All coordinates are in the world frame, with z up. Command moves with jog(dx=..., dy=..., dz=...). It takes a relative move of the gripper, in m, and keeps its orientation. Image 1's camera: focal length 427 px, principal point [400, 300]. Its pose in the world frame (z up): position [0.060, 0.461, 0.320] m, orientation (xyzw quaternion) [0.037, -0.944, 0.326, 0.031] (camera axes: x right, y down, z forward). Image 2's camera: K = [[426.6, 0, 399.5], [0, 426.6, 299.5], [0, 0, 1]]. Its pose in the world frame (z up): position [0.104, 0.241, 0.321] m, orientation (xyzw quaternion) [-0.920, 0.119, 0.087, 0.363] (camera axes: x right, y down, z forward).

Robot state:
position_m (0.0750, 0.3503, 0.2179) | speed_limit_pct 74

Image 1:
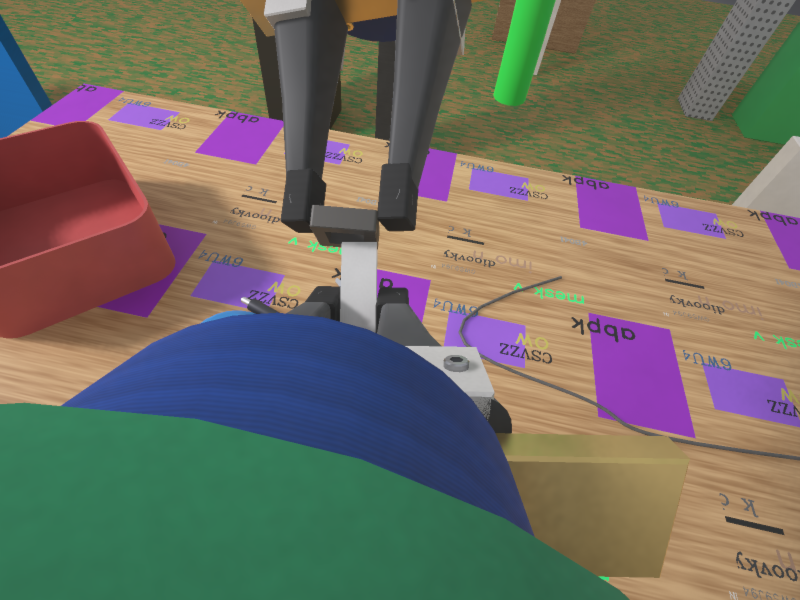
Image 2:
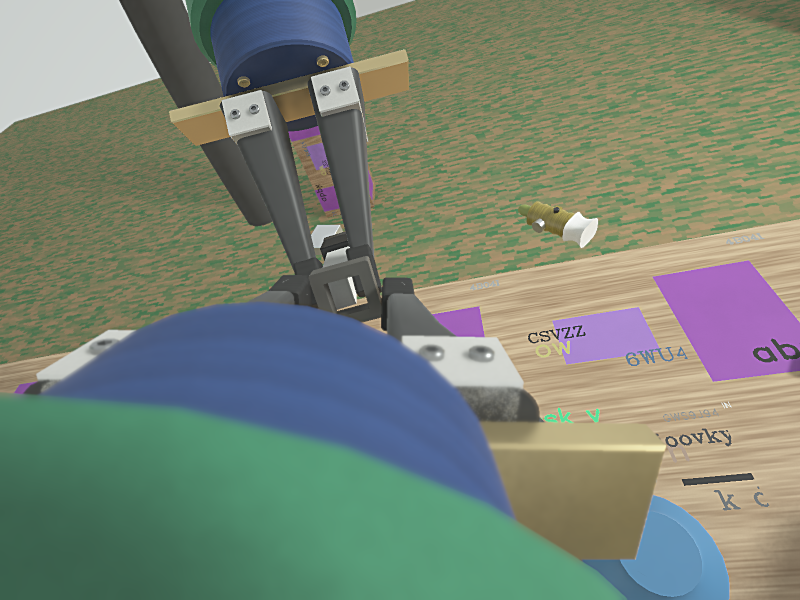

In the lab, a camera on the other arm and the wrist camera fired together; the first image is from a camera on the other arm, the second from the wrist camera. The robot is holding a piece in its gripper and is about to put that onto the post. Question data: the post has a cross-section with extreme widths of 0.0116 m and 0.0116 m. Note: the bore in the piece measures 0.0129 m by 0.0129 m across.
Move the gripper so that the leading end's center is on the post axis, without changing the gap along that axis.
jog(dx=-0.0049, dy=-0.0006, dz=-0.0003)
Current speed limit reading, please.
74%
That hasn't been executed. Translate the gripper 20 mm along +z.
jog(dx=0.0000, dy=0.0000, dz=0.0200)
